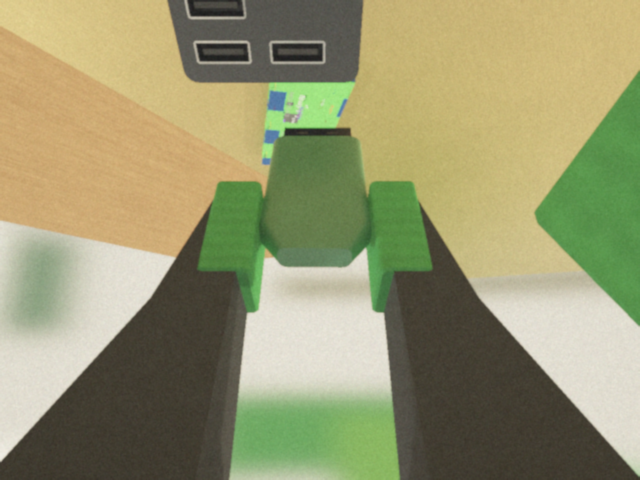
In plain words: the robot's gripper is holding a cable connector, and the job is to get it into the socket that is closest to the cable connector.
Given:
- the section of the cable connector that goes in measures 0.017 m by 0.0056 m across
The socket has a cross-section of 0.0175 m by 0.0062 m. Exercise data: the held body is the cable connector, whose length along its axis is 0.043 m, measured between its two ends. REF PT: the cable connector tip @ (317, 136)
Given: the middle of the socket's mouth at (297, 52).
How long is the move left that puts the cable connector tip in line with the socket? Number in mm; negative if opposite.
7.2

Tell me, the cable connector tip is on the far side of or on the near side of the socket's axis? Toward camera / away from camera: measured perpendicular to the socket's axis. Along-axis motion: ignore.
Far side

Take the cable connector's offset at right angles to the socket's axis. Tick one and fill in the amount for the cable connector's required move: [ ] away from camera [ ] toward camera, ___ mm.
Toward camera, 4.2 mm

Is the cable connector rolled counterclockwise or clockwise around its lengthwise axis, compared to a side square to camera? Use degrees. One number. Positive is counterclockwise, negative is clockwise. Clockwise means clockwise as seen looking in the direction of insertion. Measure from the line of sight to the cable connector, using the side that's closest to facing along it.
1.4
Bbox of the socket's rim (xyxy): [271, 42, 323, 61]
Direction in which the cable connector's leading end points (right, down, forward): [0.01, -0.70, 0.71]
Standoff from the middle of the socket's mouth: 47.6 mm
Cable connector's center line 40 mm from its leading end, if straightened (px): (317, 244)
